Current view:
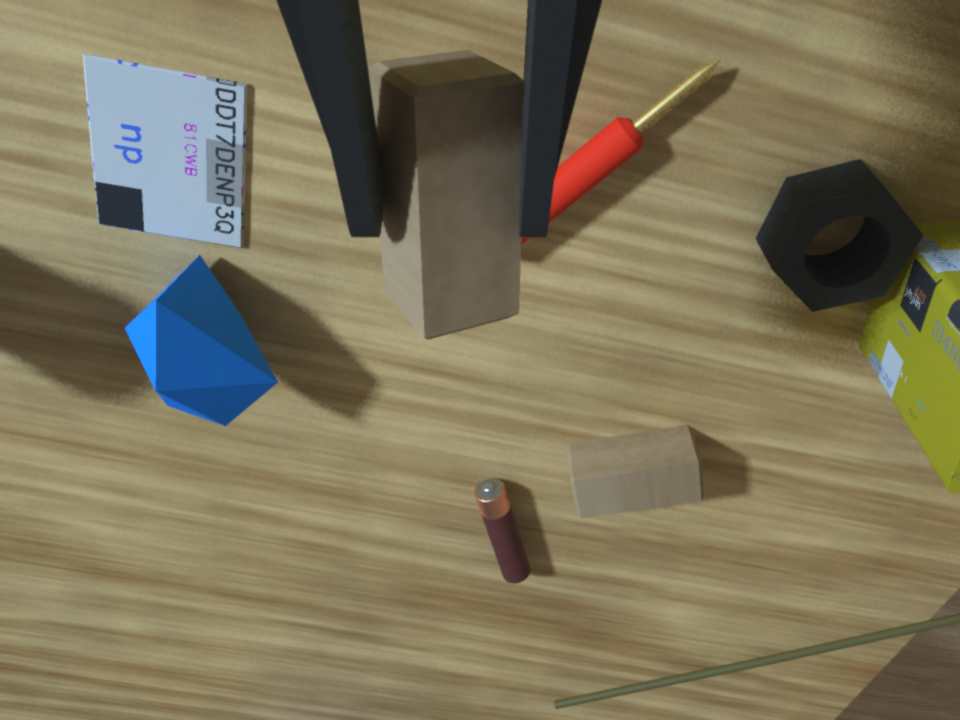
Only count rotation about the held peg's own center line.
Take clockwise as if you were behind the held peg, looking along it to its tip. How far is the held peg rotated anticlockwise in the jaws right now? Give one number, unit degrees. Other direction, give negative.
+27
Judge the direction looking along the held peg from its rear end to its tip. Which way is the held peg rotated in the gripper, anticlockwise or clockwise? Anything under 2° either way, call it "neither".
anticlockwise
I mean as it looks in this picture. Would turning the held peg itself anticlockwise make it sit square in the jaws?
no
